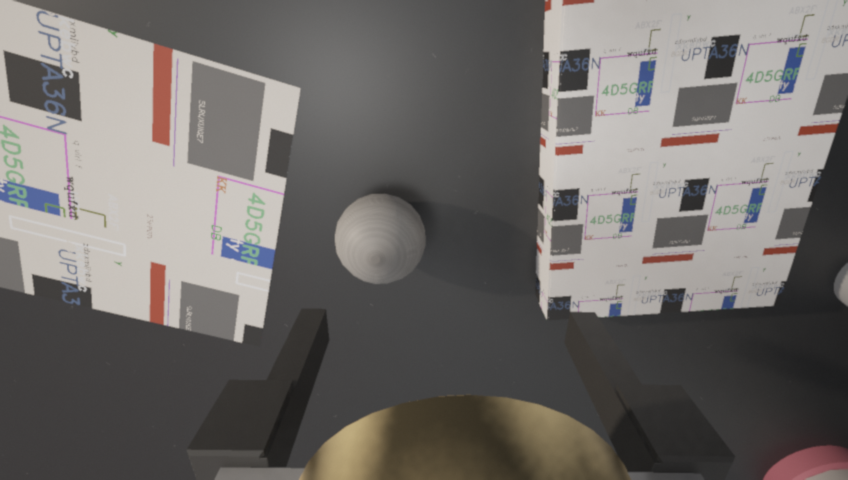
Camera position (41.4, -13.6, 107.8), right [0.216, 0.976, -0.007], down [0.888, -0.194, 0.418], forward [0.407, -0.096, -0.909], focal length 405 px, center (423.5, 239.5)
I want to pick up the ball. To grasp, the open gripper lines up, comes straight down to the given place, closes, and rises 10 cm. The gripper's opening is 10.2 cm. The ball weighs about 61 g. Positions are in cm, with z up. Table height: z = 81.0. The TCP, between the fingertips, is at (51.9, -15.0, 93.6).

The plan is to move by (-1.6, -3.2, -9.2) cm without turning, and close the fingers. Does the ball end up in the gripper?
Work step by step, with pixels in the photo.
Open fingertips: (304, 223) and (467, 225)
Their height above the table: 3.4 cm
Way in: clear.
The fingers overlap it by 2.3 cm from their tips.
Width at the pads: 5.4 cm
Once gripped, the pads press on it about 15° from head-on.
Weight: about 61 g
Center of mass: (380, 238), 1.2 cm horizontally from the middle of where it's gripped
The pads can hold that.
Answer: Yes

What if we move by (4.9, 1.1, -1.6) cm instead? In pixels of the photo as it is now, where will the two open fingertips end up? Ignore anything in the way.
(385, 378) and (585, 380)

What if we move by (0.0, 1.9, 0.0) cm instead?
(370, 316) and (611, 319)

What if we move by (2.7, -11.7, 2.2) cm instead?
(77, 452) and (313, 455)

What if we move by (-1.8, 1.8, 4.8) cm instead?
(332, 363) and (675, 367)

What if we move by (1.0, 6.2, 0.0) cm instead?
(474, 318) and (716, 321)

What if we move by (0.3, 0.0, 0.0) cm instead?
(330, 329) and (567, 332)

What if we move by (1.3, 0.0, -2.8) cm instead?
(348, 312) and (551, 314)
